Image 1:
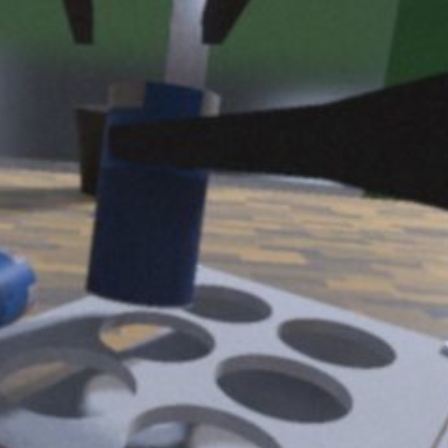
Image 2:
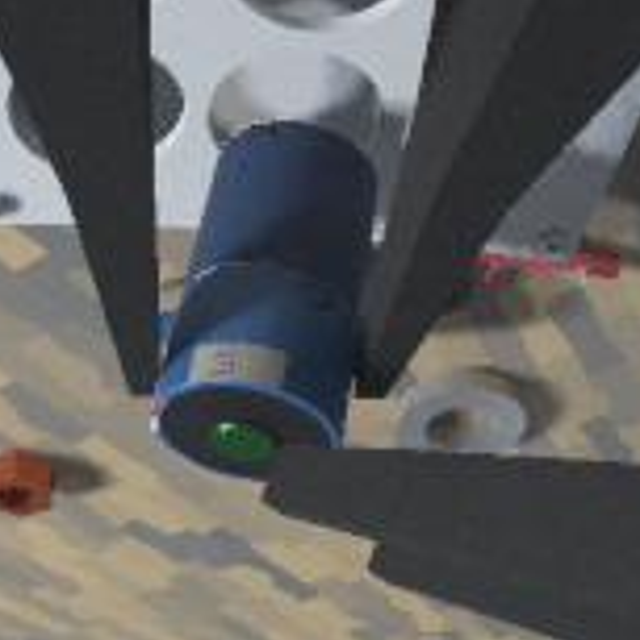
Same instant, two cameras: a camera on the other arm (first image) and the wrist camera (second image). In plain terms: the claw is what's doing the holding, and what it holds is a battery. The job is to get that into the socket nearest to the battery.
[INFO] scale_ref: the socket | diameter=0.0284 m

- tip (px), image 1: x=138, y=297
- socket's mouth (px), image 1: x=156, y=334
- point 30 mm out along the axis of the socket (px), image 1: x=170, y=213
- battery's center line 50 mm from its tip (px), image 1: x=165, y=91
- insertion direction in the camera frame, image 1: [-0.09, 0.97, 0.23]
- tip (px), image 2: x=297, y=177
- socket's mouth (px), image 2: x=296, y=119
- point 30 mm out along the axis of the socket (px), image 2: x=307, y=245
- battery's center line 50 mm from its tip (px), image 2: x=244, y=436
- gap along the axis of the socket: 8 mm
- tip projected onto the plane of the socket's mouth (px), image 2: x=294, y=147
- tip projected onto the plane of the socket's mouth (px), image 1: x=134, y=327
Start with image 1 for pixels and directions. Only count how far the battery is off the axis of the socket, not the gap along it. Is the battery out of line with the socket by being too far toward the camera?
No
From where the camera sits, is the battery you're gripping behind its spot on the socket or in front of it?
Behind
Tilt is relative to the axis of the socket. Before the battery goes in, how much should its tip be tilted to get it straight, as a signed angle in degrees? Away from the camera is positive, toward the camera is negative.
+11.5°
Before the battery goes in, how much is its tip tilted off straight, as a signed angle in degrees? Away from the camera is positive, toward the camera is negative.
-11.5°
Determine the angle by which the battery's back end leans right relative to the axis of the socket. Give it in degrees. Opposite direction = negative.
1.2
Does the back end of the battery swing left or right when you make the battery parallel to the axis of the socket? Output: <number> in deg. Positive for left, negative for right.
1.2
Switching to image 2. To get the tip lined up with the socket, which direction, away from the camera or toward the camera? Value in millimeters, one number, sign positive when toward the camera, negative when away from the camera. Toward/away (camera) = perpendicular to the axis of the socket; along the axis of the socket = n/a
6
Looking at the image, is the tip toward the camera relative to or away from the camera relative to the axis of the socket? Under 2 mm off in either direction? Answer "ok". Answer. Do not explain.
away
